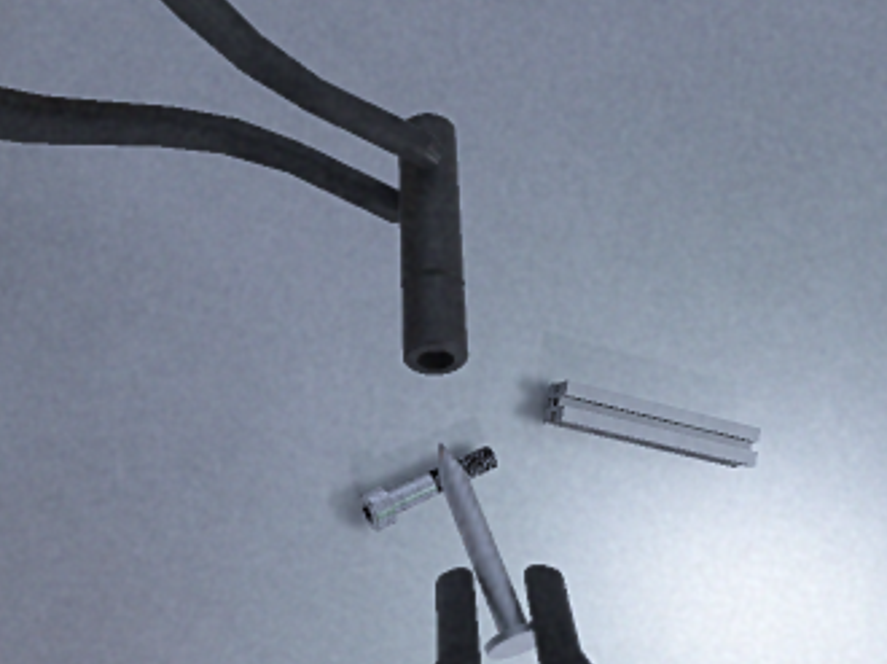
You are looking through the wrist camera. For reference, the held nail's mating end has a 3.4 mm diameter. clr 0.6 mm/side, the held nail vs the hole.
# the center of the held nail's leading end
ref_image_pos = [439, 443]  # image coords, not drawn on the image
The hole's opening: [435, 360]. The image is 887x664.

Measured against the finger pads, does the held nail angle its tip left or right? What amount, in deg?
17° left
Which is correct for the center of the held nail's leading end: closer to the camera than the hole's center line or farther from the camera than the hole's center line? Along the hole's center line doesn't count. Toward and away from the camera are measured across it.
farther
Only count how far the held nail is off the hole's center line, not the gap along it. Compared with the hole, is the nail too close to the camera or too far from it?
Too far
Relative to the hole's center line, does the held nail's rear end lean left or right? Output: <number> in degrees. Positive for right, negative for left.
17
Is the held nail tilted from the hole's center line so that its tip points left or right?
left
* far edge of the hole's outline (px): [436, 369]
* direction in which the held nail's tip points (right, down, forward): [-0.33, -0.81, 0.49]
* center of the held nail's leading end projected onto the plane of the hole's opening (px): [437, 375]
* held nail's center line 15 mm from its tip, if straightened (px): [444, 560]
